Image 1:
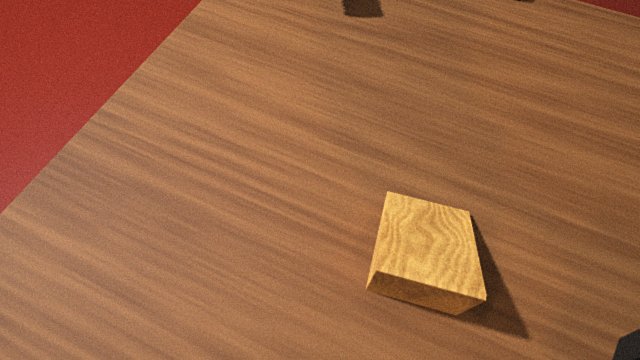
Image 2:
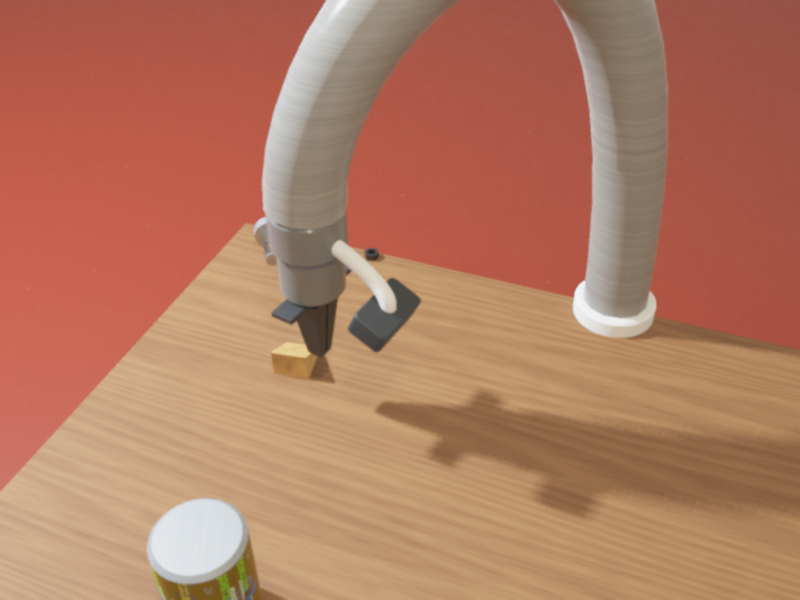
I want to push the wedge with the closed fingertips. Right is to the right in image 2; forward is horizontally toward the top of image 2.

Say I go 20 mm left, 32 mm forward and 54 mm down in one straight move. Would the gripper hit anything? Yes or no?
Yes
